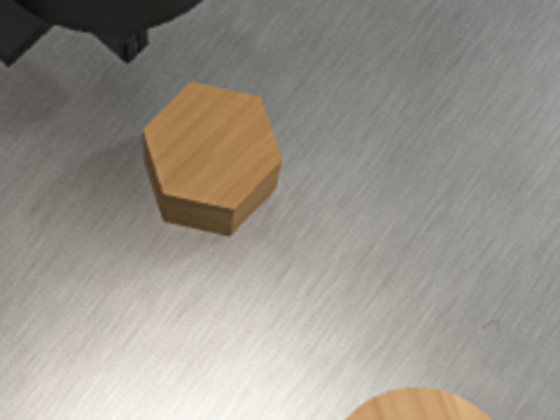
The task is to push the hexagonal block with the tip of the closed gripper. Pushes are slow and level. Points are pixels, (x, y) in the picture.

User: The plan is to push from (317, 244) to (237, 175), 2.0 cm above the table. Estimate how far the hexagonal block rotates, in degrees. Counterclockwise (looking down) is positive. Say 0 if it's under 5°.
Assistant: 0
